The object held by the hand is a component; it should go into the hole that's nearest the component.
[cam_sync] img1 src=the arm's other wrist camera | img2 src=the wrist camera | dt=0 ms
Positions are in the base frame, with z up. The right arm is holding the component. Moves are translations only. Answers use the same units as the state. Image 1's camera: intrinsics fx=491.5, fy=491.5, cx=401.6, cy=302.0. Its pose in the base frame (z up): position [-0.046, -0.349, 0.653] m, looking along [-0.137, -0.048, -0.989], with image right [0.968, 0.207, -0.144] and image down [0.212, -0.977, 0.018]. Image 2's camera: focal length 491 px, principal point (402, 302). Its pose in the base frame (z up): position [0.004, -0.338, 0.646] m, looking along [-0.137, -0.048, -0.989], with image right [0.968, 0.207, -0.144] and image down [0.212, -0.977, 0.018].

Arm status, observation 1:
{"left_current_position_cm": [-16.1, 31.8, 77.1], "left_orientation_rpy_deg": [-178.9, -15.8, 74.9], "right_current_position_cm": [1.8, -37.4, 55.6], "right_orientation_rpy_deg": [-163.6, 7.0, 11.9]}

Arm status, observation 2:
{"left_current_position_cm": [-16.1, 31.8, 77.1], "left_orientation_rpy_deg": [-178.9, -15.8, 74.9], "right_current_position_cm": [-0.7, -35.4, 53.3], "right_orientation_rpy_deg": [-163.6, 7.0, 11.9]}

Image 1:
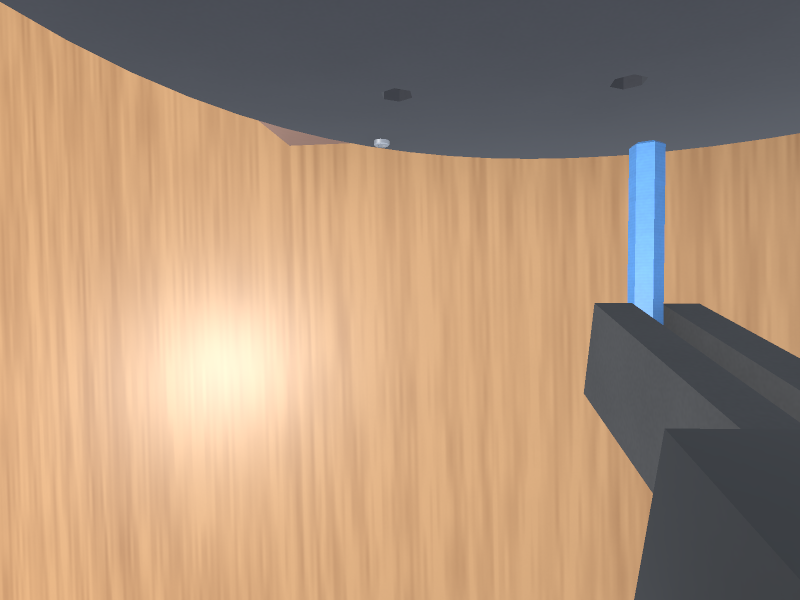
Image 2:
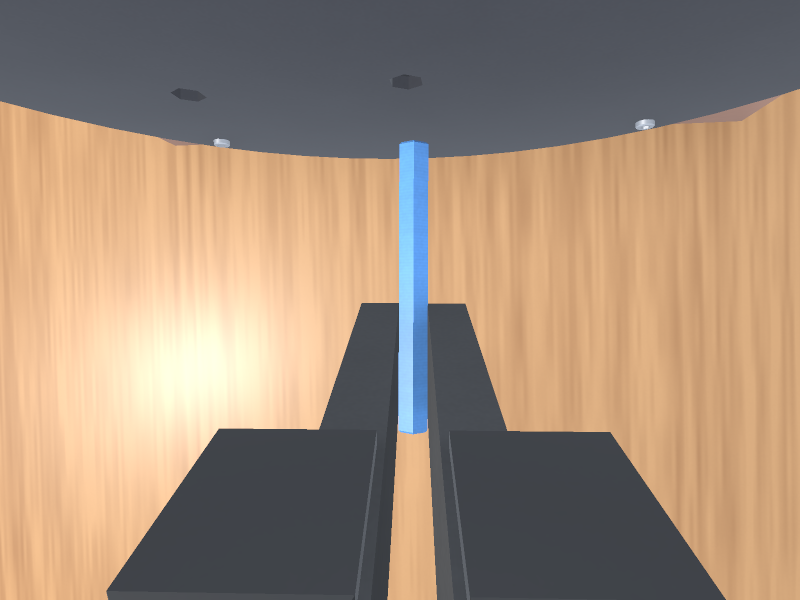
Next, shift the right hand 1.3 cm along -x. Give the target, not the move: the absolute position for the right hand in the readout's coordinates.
[-2.0, -35.4, 53.3]

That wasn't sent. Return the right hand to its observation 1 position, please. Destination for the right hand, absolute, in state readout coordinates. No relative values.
[1.8, -37.4, 55.6]

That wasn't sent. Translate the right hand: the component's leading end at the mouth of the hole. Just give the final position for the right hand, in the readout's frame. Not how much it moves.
[-1.3, -33.9, 52.8]

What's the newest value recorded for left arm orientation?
[-178.9, -15.8, 74.9]
